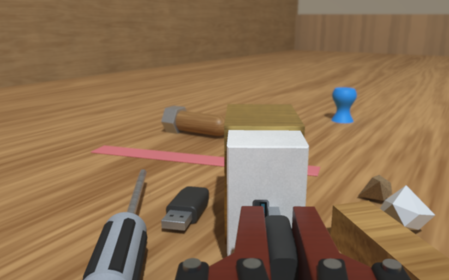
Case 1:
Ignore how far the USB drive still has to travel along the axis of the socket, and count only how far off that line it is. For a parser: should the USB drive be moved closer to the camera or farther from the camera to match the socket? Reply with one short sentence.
It should be moved closer to the camera.

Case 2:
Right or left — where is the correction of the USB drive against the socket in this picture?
Left
